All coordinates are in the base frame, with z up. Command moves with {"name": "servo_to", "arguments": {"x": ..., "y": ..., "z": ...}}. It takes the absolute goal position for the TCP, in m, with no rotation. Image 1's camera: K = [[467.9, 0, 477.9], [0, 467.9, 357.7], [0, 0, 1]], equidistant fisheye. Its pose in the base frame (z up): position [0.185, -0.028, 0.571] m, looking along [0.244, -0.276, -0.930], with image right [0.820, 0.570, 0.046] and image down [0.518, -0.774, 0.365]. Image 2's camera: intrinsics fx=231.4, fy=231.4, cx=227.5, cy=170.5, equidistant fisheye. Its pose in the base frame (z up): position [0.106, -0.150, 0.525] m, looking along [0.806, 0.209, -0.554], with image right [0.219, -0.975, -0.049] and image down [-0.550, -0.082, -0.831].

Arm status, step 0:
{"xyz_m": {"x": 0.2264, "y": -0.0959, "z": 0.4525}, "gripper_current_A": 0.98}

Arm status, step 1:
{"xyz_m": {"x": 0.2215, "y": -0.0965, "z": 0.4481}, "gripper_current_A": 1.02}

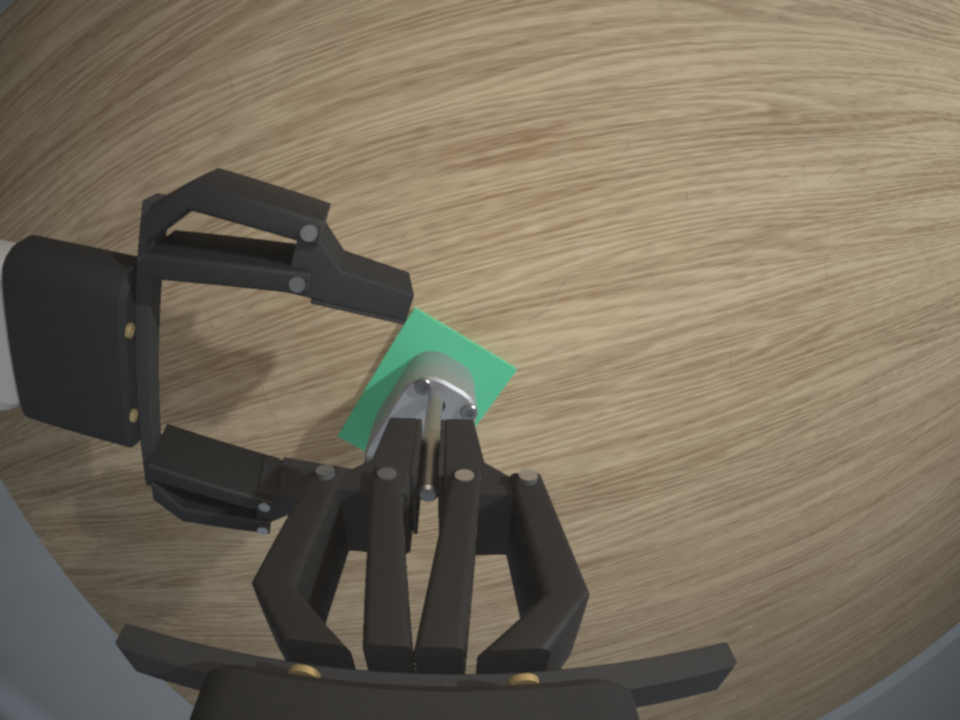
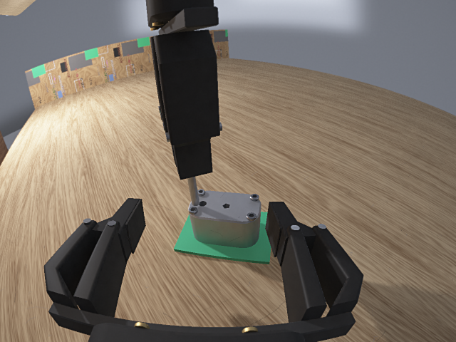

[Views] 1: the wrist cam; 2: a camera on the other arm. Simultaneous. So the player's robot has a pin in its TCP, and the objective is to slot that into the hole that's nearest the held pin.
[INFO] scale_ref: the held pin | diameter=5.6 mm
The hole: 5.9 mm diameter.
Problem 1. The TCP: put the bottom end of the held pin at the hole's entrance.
{"name": "servo_to", "arguments": {"x": 0.2249, "y": -0.1003, "z": 0.4463}}
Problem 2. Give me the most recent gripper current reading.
1.02 A
